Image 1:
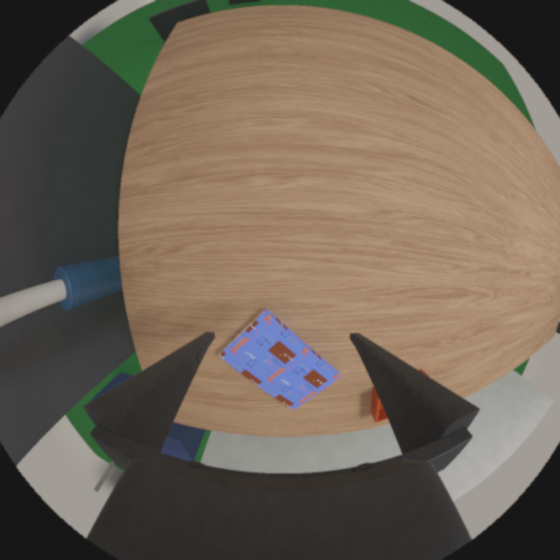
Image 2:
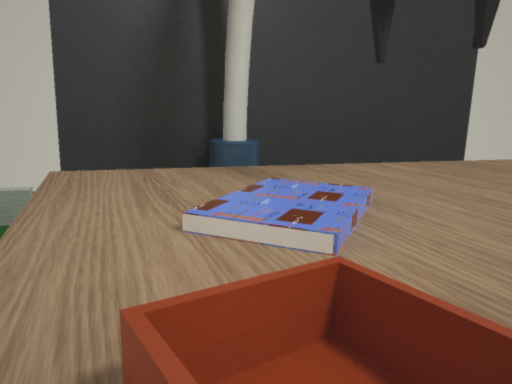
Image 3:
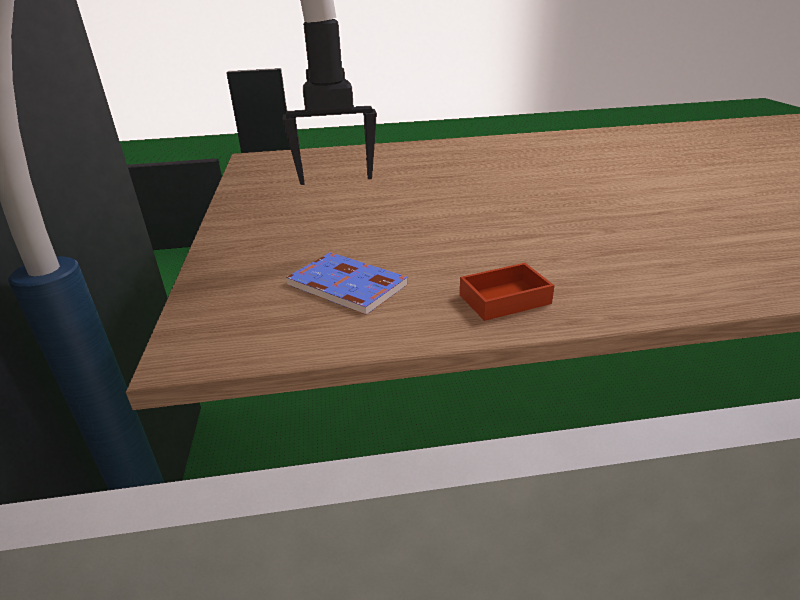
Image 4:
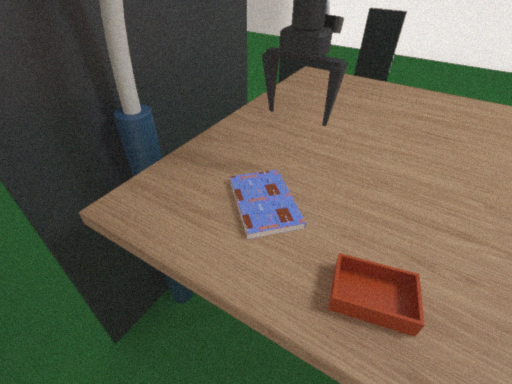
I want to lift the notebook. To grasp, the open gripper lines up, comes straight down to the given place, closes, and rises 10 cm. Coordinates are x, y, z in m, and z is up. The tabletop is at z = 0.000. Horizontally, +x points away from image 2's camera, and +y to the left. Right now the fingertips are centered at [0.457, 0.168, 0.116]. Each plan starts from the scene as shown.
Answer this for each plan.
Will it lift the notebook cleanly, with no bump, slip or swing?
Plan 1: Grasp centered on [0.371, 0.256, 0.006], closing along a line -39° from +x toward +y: No.
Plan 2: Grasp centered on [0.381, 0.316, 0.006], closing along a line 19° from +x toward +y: No.
